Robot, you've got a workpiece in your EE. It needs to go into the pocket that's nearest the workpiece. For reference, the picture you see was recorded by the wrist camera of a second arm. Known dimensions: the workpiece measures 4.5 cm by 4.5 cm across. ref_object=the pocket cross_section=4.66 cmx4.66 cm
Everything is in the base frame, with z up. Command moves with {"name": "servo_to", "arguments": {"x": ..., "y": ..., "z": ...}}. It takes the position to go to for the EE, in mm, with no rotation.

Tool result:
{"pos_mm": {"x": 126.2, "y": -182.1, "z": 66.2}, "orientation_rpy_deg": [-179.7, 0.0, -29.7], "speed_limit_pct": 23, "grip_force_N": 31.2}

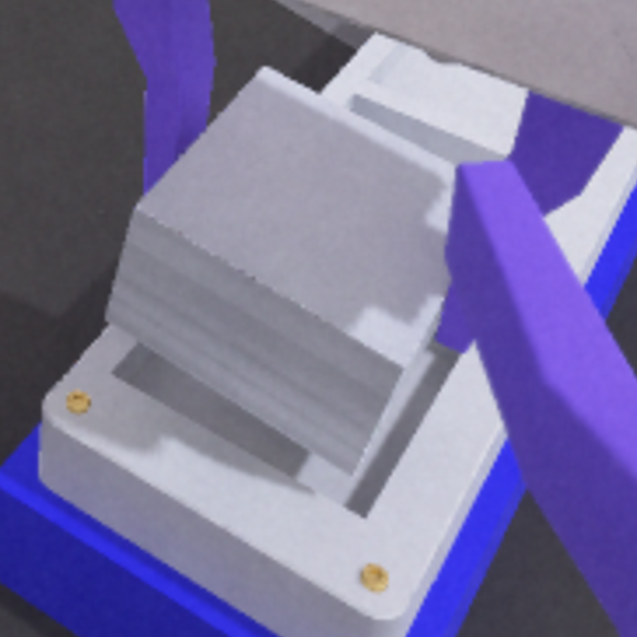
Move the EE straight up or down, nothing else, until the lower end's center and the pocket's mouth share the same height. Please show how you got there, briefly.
Now at {"x": 126.2, "y": -182.1, "z": 66.2}
Move by {"x": 0.0, "y": 0.0, "z": -10.1}
x: 126.2 + 0.0 = 126.2
y: -182.1 + 0.0 = -182.1
z: 66.2 - 10.1 = 56.1
=> {"name": "servo_to", "arguments": {"x": 126.2, "y": -182.1, "z": 56.1}}
